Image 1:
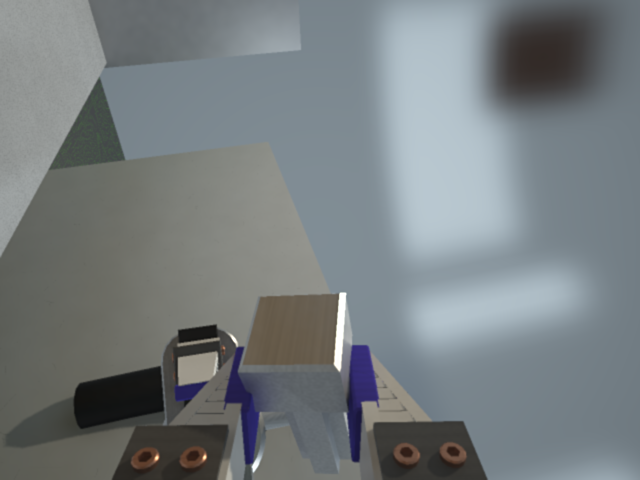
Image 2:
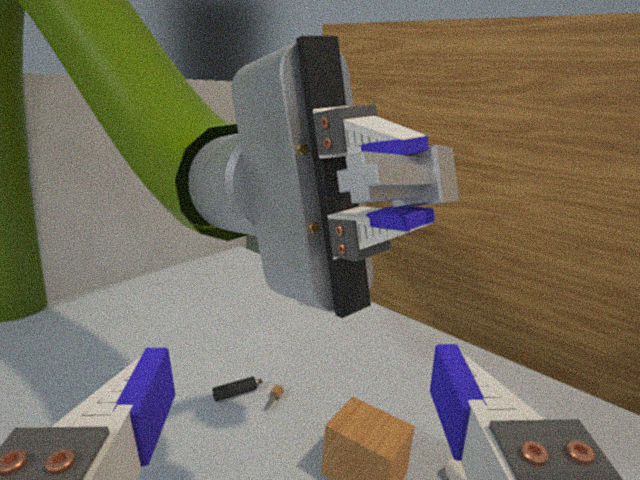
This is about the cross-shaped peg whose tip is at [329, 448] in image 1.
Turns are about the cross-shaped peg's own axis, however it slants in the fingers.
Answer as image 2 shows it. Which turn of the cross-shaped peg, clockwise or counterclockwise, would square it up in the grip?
Clockwise
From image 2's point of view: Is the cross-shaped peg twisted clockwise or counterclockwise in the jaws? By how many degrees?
Counterclockwise, 7 degrees
